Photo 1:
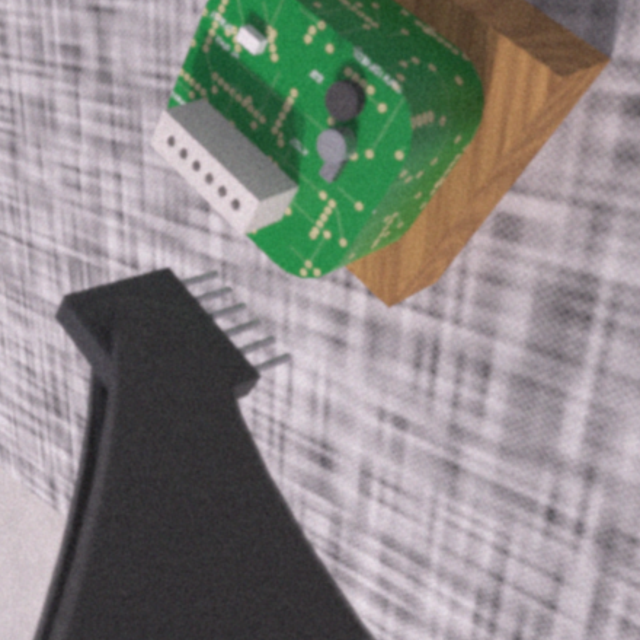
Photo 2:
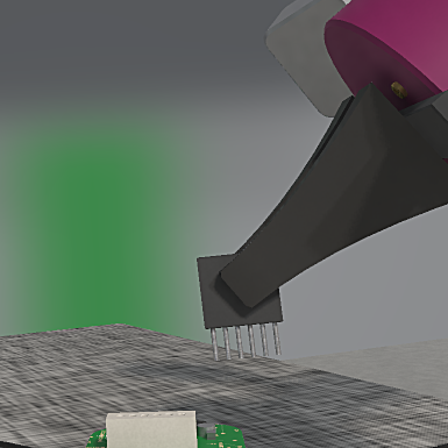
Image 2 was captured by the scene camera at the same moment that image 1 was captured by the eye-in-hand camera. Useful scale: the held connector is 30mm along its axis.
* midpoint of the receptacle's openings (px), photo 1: (202, 171)
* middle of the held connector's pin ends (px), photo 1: (250, 314)
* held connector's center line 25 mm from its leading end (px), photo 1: (126, 356)
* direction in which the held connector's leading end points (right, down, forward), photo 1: [0.78, -0.21, 0.59]
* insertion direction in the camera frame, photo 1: [0.78, -0.31, 0.55]
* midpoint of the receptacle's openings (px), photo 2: (150, 414)
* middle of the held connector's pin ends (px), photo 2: (247, 357)
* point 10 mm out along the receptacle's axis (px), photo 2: (148, 379)
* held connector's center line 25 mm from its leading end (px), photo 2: (236, 269)
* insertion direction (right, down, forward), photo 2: [0.06, 1.00, -0.04]
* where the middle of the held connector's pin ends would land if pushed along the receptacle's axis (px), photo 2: (251, 412)
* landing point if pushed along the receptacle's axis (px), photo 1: (314, 283)

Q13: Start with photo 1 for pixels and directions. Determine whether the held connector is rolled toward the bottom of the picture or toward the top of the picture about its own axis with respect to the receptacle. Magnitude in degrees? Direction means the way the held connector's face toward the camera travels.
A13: 0 degrees

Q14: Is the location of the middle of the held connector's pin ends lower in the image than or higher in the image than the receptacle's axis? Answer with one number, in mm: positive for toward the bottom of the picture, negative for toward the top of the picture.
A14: 24.4

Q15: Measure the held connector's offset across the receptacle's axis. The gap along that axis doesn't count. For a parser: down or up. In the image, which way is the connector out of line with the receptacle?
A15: down

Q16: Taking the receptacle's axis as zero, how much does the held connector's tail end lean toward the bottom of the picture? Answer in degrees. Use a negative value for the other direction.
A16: -5

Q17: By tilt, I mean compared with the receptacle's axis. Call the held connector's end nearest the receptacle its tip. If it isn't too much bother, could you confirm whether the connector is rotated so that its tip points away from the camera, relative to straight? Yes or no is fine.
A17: Yes

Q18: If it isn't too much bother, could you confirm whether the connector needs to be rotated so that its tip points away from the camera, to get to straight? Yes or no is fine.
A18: No

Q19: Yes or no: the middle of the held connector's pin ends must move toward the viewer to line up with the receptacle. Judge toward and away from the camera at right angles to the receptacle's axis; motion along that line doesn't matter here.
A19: no

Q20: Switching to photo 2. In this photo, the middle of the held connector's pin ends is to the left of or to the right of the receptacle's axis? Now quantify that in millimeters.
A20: right, 28.3 mm

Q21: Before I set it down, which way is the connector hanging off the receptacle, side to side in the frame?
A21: Right

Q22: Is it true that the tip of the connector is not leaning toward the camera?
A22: No

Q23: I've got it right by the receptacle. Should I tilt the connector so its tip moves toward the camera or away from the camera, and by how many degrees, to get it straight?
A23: Tip away from the camera, 5°
